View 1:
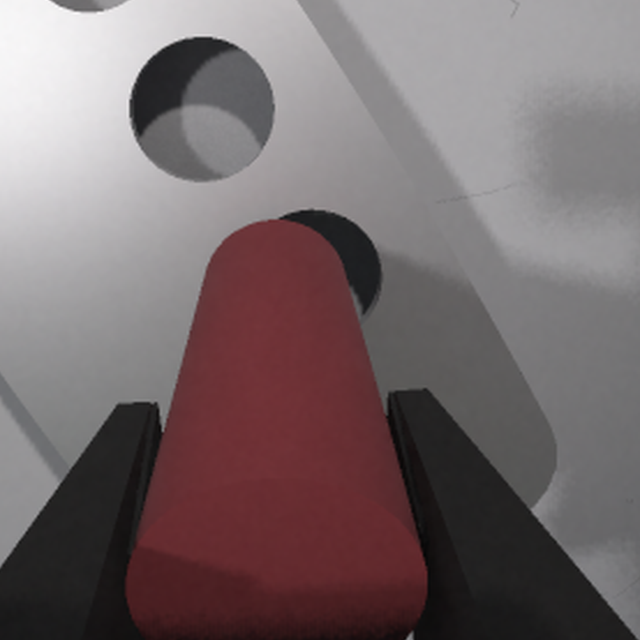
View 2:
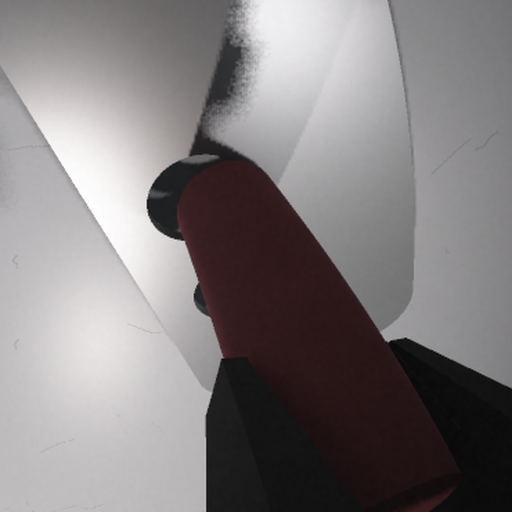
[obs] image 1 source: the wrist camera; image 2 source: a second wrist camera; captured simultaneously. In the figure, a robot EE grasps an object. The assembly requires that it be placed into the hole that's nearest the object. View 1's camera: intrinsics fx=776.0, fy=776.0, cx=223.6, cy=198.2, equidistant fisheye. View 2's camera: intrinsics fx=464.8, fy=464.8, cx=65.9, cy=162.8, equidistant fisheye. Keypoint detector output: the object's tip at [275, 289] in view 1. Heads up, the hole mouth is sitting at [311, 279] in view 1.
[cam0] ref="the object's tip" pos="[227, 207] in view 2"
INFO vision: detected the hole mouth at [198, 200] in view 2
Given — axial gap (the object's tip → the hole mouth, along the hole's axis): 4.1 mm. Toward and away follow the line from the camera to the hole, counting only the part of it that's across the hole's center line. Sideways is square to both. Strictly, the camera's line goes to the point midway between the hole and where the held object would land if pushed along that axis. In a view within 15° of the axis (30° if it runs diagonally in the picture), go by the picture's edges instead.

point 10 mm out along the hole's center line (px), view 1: [314, 292]
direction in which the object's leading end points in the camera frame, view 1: [0.06, -0.22, 0.97]
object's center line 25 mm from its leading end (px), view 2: [256, 262]
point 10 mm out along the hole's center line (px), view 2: [206, 221]
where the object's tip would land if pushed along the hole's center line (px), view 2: [223, 199]
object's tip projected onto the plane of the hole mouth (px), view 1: [275, 283]
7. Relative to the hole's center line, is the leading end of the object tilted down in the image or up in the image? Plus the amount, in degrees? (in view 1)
4.3° up
